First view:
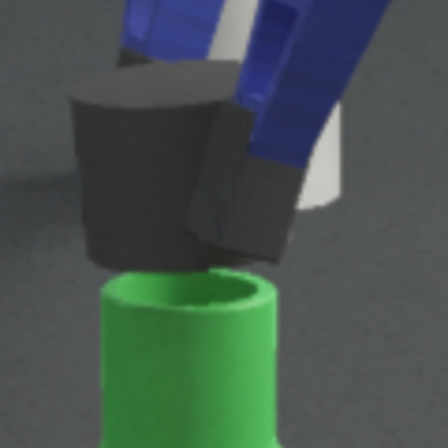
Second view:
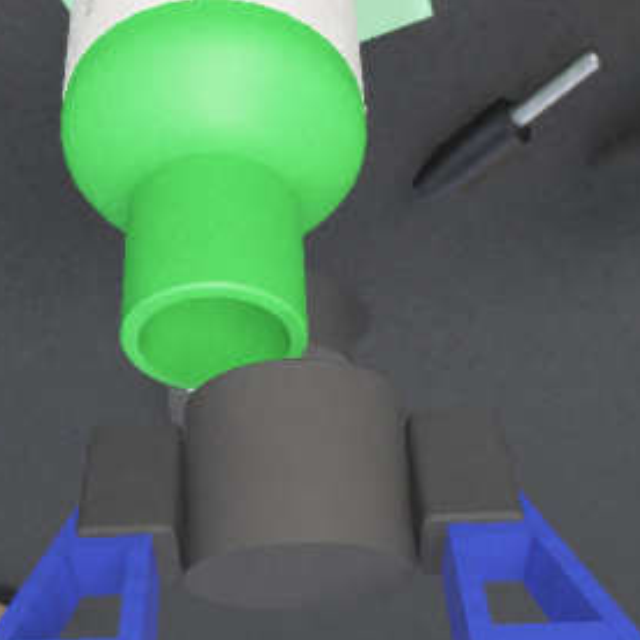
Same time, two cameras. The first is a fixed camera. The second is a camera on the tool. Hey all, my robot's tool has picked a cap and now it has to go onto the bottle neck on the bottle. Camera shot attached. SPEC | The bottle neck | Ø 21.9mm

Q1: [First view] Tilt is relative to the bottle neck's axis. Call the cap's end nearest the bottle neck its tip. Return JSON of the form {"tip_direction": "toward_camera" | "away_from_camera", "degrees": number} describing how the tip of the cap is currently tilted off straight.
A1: {"tip_direction": "away_from_camera", "degrees": 2}
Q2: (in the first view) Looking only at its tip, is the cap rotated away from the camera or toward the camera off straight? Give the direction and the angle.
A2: Away from the camera, 2°
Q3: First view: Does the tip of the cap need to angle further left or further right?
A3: Further left
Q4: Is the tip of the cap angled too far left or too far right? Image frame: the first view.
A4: Too far right
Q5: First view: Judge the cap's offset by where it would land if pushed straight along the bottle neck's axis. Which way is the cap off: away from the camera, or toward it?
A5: toward
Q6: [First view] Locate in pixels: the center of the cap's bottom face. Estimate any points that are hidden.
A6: [189, 246]
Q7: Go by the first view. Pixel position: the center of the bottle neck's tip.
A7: [188, 288]
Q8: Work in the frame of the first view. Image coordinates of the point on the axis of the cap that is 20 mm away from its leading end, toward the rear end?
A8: [174, 86]
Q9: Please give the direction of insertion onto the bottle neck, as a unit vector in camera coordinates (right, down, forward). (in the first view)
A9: [-0.03, 0.94, 0.33]
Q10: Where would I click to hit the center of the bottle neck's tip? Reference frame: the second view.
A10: [214, 343]
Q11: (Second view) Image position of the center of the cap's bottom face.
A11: [293, 409]
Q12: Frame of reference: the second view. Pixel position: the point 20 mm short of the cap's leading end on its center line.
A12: [299, 575]
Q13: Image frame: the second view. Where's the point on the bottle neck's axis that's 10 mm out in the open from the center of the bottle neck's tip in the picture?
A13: [214, 417]
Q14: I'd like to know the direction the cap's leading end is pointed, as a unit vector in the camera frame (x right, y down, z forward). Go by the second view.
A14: [-0.02, -0.92, 0.39]
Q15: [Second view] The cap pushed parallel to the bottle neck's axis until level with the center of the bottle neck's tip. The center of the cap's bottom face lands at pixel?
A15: [291, 355]
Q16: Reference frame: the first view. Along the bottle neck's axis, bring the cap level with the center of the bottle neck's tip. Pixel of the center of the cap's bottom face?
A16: [190, 306]
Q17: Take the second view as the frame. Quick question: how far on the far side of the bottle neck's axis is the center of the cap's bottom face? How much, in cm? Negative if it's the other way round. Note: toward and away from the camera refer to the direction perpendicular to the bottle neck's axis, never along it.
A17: 0.3
